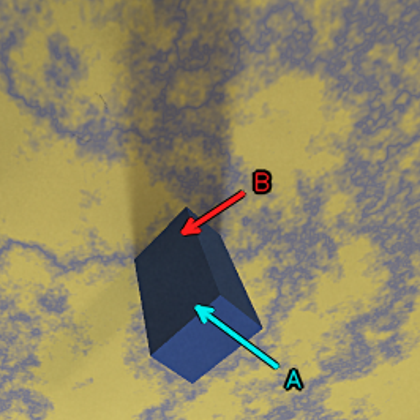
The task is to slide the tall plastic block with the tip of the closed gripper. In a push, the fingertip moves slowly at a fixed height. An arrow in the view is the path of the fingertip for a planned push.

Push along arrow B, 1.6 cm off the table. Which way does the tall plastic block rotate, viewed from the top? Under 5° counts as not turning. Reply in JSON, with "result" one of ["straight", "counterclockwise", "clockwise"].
{"result": "counterclockwise"}
